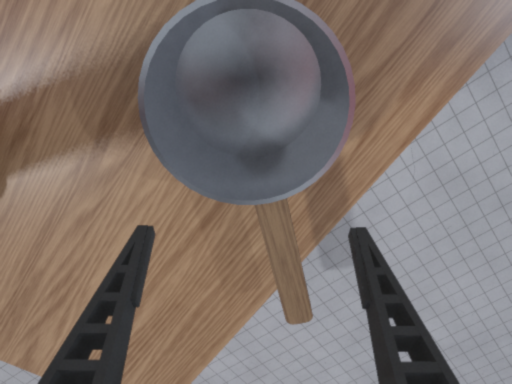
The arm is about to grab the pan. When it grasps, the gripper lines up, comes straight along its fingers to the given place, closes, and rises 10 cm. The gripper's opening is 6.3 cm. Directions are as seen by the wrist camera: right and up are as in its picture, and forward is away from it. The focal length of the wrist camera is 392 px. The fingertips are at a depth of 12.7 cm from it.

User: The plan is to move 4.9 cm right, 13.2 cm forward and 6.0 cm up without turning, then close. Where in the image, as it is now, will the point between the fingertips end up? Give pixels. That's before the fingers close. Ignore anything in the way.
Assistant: (328, 119)

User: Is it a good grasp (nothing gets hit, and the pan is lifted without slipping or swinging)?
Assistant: No
